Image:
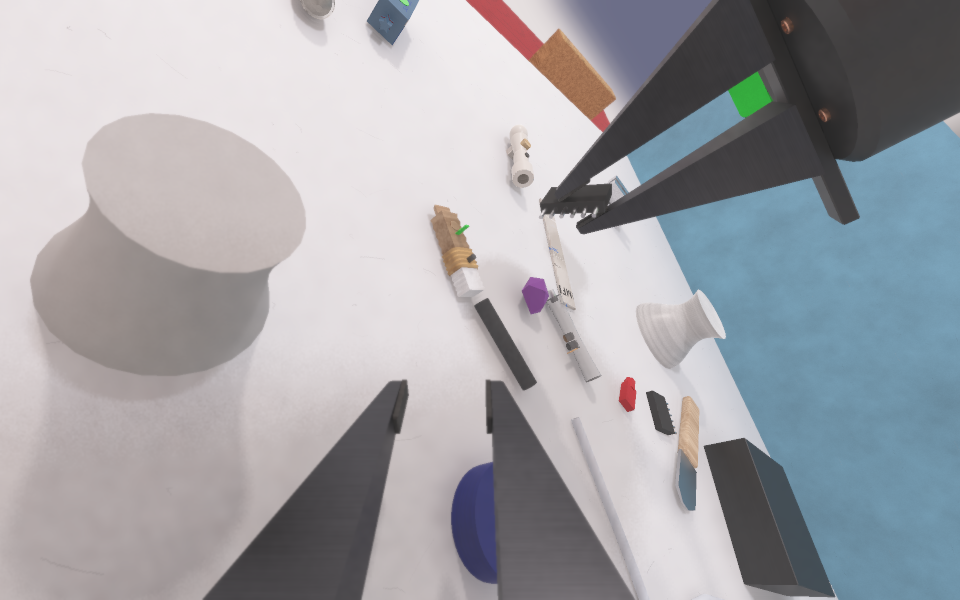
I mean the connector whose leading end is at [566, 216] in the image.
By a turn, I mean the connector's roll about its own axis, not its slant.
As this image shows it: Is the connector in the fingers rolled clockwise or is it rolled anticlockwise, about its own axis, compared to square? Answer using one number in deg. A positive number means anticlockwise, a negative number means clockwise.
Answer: -28.5
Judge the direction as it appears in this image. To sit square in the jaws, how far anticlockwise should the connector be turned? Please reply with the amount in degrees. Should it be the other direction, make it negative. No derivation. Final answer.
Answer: 28.5
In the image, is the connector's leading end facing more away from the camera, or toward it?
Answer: Toward
